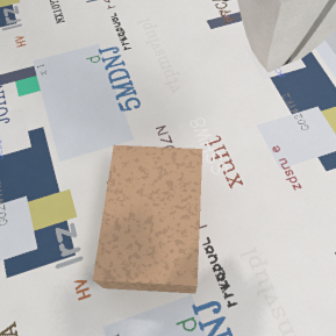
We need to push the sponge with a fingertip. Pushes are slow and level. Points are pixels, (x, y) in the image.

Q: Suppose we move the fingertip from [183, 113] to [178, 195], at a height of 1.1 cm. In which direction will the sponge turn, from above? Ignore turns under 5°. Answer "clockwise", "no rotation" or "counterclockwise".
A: clockwise
